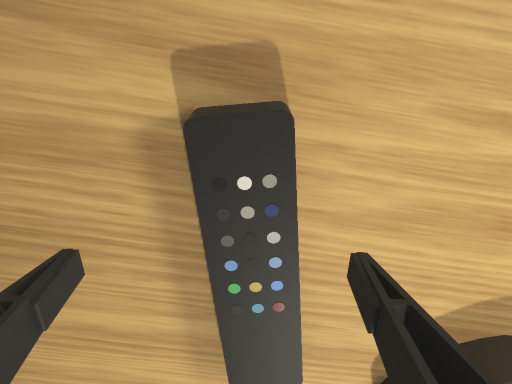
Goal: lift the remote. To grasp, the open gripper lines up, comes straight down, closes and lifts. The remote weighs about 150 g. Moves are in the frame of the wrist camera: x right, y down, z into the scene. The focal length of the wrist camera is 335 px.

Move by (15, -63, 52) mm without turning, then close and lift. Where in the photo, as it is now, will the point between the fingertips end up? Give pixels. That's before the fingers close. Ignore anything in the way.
(262, 98)

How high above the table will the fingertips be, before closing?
10 mm

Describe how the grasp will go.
A finger catches its edge, and pushes it aside.
